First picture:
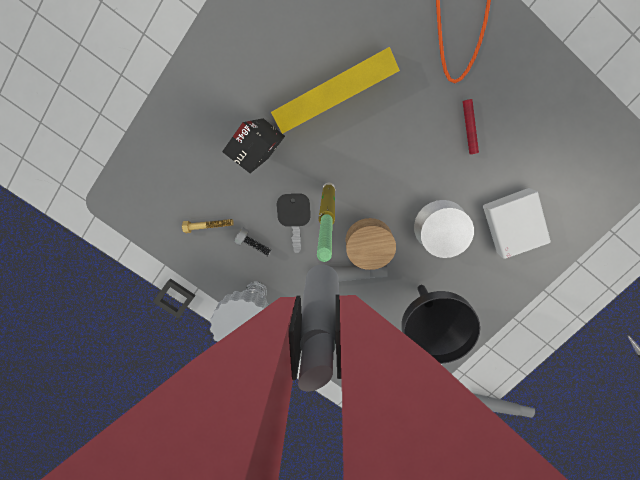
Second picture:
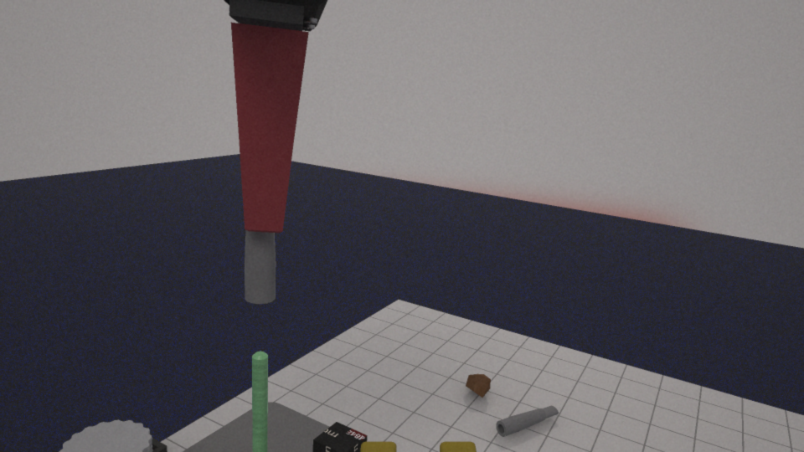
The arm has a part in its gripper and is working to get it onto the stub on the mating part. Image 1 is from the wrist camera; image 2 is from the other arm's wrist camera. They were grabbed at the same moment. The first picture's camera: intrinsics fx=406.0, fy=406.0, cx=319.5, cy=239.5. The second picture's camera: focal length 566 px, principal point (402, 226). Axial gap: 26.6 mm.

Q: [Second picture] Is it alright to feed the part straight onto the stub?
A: Yes. It's lined up and straight, so push it straight on.
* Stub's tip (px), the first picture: (324, 255)
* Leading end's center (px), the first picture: (322, 279)
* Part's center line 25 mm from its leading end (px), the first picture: (320, 309)
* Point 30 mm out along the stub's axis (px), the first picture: (322, 282)
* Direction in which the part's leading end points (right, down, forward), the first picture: [0.03, -0.32, 0.95]
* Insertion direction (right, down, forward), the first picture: [0.03, -0.32, 0.95]
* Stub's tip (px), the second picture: (260, 353)
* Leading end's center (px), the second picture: (260, 298)
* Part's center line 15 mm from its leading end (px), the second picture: (260, 266)
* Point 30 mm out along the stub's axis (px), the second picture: (260, 291)
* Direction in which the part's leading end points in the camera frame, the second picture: [-0.06, 0.96, 0.26]
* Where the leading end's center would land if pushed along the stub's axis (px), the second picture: (260, 353)
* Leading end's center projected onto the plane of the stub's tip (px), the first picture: (324, 255)
